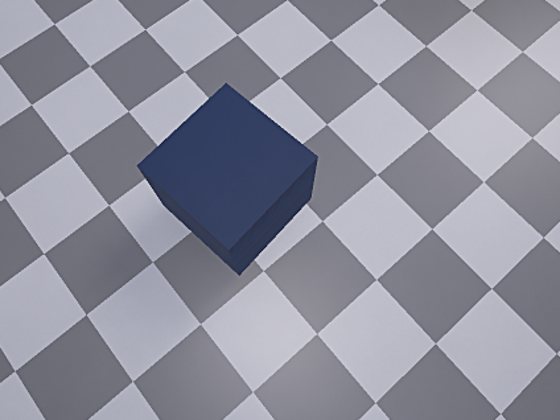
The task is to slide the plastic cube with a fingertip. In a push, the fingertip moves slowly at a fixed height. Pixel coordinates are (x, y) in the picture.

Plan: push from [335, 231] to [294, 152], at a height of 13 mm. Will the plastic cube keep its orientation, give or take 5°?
No.

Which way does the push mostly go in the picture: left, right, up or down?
up
